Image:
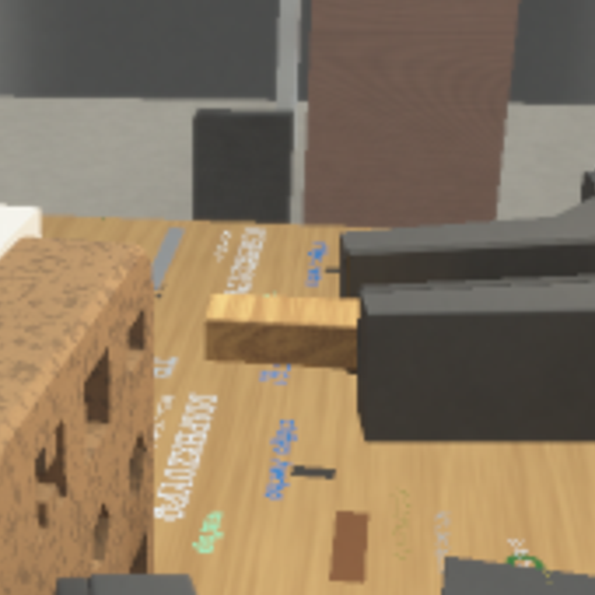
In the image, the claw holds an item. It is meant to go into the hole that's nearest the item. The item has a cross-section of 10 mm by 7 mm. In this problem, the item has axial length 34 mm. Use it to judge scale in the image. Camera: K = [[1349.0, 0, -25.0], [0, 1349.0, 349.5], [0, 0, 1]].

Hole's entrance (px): (136, 341)
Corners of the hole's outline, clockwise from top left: (144, 305), (144, 350), (127, 379), (127, 332)
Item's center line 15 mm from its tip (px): (315, 332)
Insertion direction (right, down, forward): [-0.94, -0.09, 0.34]
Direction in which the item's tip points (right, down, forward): [-0.96, -0.06, 0.26]
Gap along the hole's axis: 9.4 mm
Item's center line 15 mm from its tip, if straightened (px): (314, 335)
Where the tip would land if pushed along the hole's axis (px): (146, 321)
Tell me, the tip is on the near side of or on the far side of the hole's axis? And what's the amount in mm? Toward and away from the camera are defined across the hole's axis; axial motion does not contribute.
Can't tell exactly from this view: somewhere between 2.0 mm to the near side and 8.0 mm to the far side. A closer look or another angle would help.
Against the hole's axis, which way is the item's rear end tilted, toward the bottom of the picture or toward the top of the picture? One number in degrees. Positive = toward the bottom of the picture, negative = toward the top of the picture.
-2
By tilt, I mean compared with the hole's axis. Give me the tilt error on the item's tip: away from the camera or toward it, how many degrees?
Toward the camera, 4°
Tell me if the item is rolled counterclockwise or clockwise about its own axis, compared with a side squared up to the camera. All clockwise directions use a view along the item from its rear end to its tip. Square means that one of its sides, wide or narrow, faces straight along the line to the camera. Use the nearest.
Counterclockwise
